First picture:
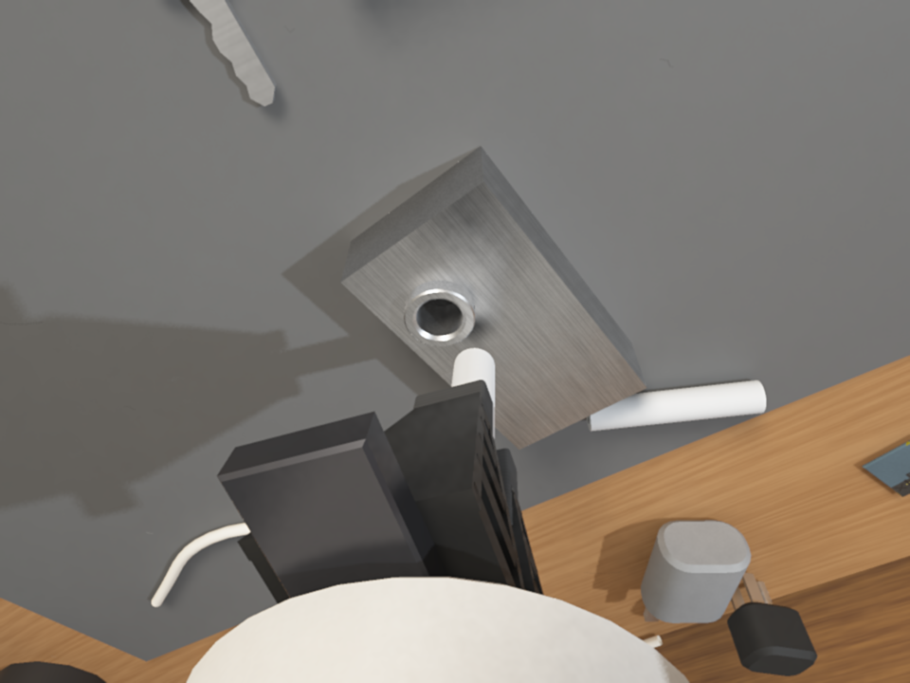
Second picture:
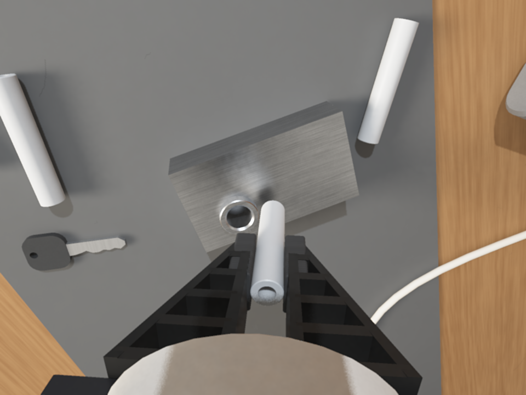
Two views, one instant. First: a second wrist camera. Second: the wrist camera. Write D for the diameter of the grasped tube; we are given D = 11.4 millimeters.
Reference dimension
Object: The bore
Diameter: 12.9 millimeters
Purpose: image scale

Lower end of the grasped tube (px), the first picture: [474, 366]
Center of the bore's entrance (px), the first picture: [439, 319]
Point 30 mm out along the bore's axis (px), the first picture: [437, 397]
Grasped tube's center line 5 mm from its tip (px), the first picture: [473, 375]
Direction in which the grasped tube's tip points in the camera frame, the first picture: [0.06, -0.44, 0.90]
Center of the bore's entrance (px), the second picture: [239, 218]
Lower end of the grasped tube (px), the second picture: [273, 211]
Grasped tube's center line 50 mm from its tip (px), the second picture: [268, 276]
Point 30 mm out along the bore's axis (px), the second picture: [248, 253]
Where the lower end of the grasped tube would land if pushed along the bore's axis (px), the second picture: [271, 207]
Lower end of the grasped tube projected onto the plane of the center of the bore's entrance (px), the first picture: [474, 357]
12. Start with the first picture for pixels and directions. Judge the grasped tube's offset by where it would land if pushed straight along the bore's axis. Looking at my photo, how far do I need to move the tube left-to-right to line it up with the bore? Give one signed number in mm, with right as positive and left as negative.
-9.6 mm
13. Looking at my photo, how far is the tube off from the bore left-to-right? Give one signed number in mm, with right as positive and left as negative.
+9.6 mm
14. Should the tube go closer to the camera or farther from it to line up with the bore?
Closer
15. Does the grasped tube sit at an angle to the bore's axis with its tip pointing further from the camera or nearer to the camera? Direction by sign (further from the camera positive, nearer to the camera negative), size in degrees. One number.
+13.7
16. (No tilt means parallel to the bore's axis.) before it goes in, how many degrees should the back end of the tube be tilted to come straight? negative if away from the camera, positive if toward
-13.7°
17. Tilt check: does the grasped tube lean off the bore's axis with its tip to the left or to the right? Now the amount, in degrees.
Right, 3.4 degrees
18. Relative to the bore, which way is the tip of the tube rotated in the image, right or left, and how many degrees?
Right, 3.4 degrees
